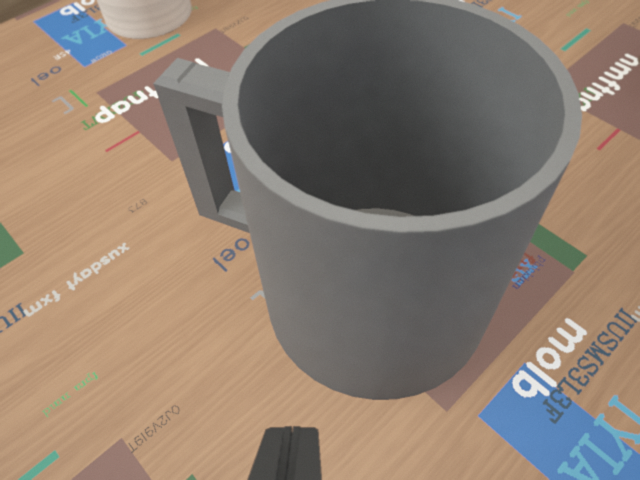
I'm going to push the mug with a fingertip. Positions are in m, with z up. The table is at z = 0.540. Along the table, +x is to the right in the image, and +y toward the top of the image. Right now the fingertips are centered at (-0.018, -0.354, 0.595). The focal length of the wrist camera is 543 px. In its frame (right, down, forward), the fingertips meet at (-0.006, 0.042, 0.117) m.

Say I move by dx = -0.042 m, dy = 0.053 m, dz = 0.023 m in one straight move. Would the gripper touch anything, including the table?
No.

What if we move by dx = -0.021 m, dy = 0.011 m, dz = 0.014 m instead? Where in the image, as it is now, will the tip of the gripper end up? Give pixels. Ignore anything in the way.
(189, 362)

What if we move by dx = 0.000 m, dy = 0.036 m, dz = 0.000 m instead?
(297, 289)

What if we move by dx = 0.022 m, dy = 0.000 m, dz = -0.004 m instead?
(393, 440)

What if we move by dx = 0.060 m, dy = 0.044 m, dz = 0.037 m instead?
(578, 158)

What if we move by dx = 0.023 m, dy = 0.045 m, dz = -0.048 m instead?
(377, 337)

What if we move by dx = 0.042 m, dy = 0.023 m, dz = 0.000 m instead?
(472, 337)

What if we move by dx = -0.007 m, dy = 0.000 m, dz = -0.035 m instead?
(276, 472)
